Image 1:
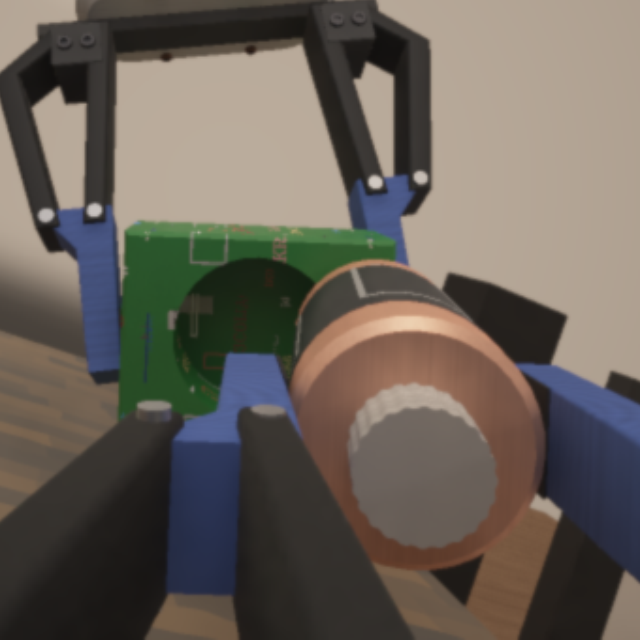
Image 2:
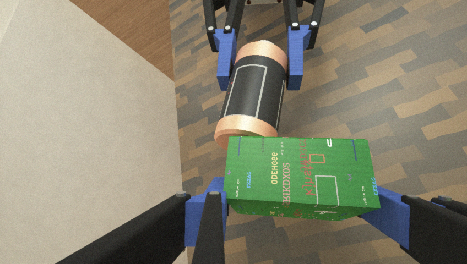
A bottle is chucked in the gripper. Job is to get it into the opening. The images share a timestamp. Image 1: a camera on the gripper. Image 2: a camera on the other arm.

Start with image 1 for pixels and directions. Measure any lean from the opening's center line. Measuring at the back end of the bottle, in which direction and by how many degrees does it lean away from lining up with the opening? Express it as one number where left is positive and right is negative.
+7°
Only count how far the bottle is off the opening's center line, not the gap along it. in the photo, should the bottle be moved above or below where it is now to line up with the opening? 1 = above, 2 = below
2
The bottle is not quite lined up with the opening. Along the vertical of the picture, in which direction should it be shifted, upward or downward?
Downward
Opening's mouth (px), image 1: (255, 339)
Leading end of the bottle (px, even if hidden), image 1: (375, 338)
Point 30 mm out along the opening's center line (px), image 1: (261, 369)
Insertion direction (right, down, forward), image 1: [-0.01, -0.03, 1.00]
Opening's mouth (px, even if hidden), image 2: (291, 154)
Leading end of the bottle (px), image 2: (243, 146)
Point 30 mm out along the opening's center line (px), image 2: (290, 116)
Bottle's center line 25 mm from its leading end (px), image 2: (250, 115)
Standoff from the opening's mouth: 3.9 mm
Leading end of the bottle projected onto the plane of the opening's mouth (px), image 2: (243, 151)
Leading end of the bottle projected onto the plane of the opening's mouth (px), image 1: (372, 335)
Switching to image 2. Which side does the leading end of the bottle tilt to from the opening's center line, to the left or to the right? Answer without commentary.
Left
